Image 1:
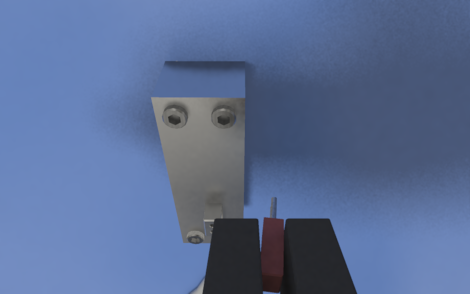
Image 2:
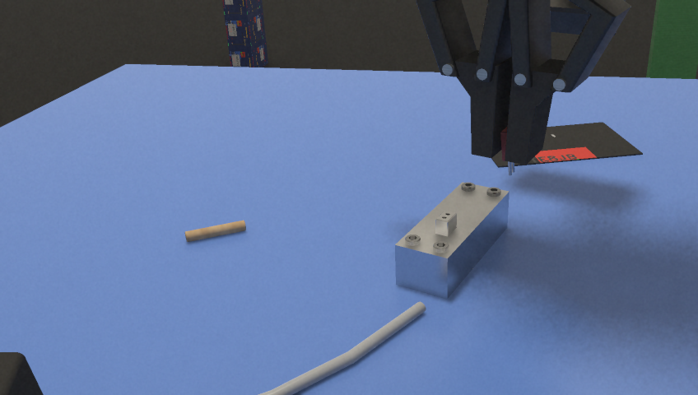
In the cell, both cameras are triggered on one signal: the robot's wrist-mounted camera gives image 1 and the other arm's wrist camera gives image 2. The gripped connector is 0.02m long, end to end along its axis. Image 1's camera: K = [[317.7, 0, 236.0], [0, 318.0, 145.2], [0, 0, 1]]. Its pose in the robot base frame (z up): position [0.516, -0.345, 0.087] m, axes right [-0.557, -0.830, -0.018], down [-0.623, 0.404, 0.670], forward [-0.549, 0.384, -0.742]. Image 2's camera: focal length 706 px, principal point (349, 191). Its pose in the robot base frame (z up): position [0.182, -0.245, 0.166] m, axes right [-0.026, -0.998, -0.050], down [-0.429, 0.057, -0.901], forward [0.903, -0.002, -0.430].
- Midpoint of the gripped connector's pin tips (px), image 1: (273, 203)
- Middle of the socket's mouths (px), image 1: (212, 228)
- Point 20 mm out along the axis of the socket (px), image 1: (207, 288)
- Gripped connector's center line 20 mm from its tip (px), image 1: (270, 282)
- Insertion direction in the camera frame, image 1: [0.02, -0.67, 0.74]
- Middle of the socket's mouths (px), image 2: (446, 215)
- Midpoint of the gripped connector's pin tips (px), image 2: (511, 173)
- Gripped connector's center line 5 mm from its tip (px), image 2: (511, 162)
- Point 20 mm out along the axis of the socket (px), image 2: (446, 172)
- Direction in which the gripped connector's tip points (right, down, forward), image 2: [0.14, 0.91, 0.38]
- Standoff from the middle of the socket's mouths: 11.2 mm
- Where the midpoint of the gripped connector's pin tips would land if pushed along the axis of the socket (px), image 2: (510, 196)
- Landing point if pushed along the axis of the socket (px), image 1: (270, 170)
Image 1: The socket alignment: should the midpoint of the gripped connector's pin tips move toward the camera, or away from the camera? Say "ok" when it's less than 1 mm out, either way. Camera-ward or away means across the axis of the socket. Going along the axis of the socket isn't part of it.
Away
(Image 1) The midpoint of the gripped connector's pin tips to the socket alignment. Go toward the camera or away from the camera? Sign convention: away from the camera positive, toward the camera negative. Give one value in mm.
28.9
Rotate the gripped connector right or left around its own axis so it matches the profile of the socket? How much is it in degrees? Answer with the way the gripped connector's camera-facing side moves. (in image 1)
0°
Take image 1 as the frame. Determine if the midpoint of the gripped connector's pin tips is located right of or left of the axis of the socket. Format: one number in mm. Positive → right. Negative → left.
17.2
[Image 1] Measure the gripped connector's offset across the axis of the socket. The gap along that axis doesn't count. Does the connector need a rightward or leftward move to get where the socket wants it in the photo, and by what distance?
Leftward, 17.2 mm
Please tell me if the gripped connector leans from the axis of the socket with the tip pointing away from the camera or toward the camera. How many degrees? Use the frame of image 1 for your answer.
0°
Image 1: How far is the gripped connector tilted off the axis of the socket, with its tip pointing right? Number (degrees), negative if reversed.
6
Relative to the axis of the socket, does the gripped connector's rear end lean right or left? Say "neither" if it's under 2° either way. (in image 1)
Left
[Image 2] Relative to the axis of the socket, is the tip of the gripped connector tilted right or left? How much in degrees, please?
Right, 6°
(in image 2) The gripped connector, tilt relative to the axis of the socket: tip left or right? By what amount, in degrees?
Right, 6°
